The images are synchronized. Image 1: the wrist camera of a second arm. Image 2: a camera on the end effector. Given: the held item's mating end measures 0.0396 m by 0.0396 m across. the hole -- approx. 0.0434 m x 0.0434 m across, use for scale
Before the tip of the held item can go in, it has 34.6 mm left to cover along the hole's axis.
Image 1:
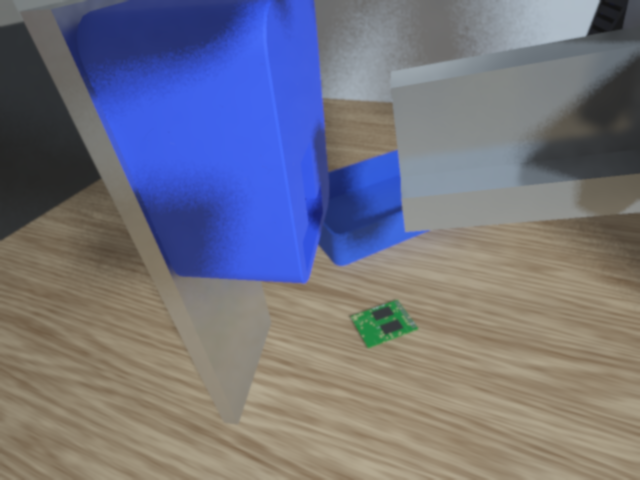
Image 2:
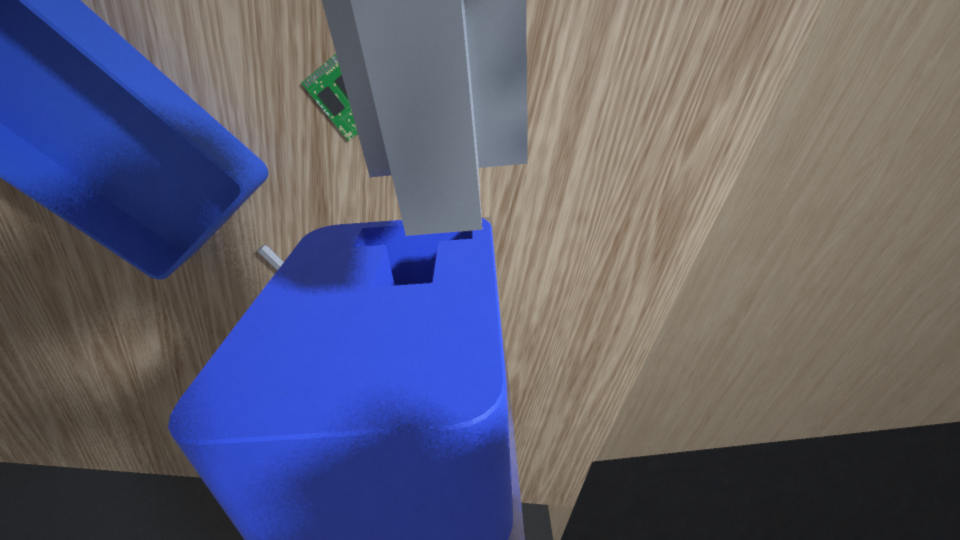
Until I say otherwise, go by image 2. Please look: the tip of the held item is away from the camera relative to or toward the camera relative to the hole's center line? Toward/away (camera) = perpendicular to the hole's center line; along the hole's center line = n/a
toward

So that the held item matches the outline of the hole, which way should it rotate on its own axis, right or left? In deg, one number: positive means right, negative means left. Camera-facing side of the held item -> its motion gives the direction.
0

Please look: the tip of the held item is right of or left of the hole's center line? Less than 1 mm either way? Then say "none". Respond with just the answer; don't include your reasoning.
right

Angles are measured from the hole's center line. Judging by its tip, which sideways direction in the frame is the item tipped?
Right

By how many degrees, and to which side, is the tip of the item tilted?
2° to the right

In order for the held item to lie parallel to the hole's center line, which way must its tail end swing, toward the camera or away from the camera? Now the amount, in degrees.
8 deg away

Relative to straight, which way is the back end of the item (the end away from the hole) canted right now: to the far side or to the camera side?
Camera side
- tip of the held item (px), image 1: (398, 143)
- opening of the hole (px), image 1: (311, 199)
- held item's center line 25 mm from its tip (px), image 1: (482, 132)
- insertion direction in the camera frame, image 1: [-0.99, -0.03, 0.16]
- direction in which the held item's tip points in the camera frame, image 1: [-0.97, 0.08, 0.23]
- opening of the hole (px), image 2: (410, 250)
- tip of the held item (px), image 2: (447, 185)
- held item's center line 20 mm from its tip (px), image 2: (434, 97)
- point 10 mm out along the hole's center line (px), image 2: (405, 224)
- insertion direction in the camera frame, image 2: [0.07, 0.85, 0.52]
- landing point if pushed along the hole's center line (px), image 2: (461, 304)
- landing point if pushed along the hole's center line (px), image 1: (291, 144)
